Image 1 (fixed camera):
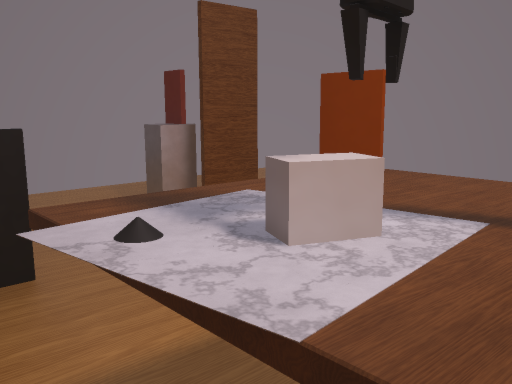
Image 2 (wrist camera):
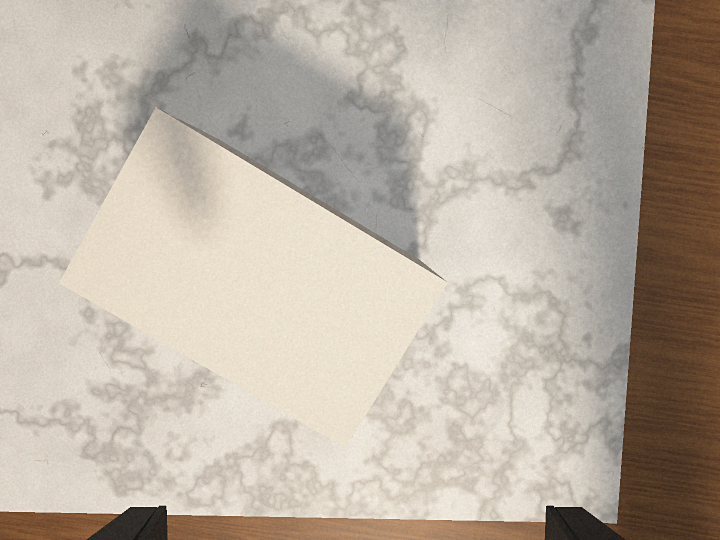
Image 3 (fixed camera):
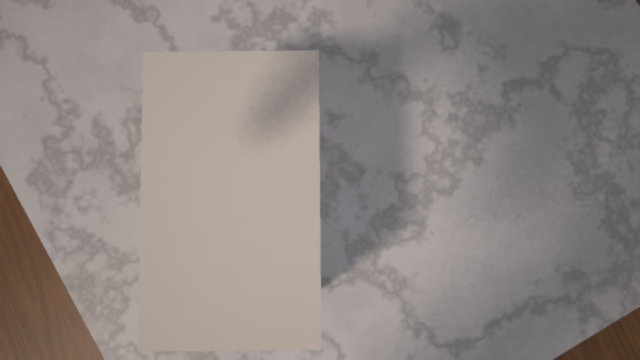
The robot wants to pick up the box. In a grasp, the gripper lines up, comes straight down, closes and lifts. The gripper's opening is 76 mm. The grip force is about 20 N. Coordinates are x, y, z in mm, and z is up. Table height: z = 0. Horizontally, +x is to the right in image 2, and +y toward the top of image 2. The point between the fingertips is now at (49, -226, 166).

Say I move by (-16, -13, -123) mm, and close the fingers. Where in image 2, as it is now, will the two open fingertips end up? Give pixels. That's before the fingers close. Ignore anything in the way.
(226, 398) and (408, 398)

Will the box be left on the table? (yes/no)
yes
